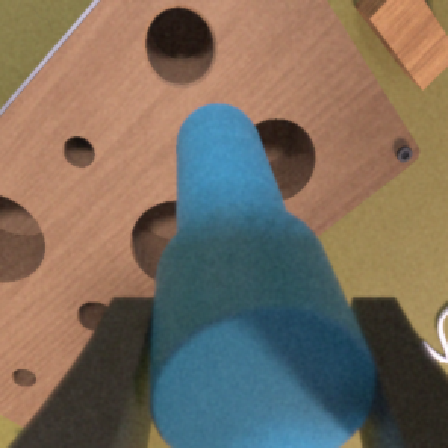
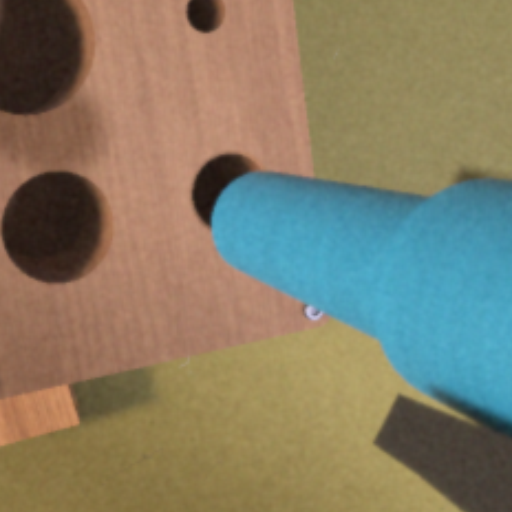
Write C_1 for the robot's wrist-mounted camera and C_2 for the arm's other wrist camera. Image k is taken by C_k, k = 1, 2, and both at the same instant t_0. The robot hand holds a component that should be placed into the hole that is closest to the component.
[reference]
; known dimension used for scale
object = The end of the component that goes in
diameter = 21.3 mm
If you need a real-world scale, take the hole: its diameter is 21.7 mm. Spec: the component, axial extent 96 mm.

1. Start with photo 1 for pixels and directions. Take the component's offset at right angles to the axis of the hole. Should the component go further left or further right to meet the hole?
left

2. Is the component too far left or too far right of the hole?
right

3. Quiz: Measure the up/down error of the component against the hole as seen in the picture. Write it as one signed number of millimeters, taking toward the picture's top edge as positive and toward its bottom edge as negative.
-12.8 mm

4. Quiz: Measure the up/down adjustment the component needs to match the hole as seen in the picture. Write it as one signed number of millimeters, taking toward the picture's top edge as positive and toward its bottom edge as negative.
+12.8 mm

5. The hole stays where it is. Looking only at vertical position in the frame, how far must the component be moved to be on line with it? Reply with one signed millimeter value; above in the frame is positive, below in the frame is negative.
+12.8 mm
